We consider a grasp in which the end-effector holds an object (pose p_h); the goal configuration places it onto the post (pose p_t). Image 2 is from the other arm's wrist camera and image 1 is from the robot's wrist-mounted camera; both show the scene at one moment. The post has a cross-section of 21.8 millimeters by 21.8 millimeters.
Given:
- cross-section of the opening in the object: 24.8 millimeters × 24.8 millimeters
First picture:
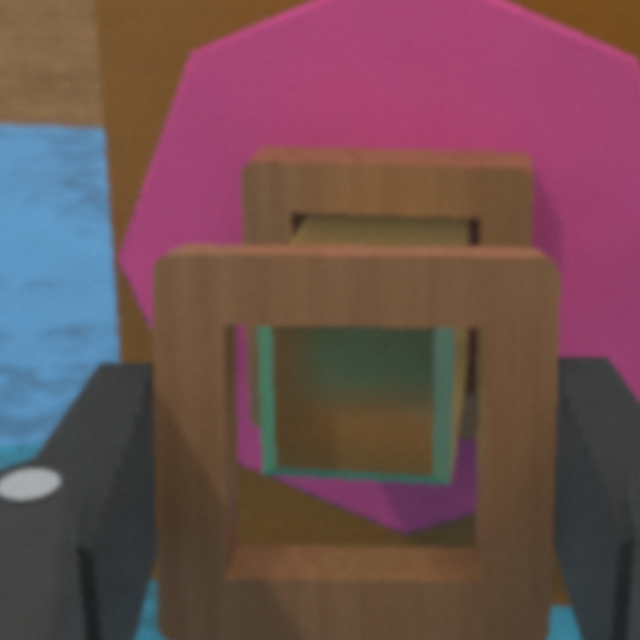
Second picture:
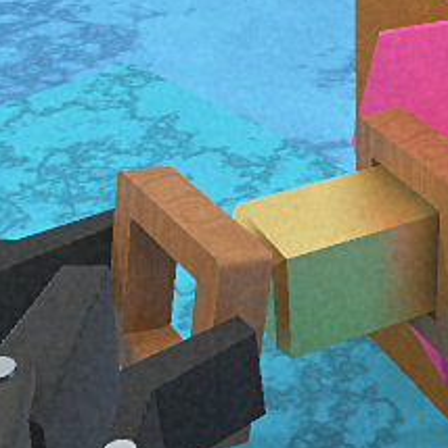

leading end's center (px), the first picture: [357, 430]
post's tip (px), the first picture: [353, 398]
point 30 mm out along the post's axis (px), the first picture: [308, 531]
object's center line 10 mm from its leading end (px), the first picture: [354, 454]
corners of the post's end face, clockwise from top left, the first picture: [271, 319], [435, 325], [432, 476], [275, 467]
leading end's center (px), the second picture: [207, 300]
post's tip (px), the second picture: [253, 283]
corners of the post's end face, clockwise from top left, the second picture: [230, 220], [271, 266], [276, 347], [237, 299]
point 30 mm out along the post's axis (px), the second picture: [95, 331]
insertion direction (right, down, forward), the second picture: [0.88, -0.26, 0.39]
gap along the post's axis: 10 mm
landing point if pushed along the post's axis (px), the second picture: [257, 285]
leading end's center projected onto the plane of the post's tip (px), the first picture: [368, 393]

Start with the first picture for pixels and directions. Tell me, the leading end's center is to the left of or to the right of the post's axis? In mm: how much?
1 mm right

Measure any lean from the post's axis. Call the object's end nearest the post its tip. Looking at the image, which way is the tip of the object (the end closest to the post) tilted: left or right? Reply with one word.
left

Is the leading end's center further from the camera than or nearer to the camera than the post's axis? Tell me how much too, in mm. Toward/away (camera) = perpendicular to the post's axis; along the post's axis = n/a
1 mm nearer

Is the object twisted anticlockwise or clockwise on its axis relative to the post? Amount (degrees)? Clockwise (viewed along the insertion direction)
0 degrees

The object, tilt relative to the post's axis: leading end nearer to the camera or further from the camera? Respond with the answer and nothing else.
further

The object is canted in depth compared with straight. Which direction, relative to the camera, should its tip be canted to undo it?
Toward the camera

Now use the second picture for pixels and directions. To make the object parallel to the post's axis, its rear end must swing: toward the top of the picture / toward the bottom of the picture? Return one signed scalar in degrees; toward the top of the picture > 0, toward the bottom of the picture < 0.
-5

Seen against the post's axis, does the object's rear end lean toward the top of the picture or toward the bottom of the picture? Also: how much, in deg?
5 degrees up
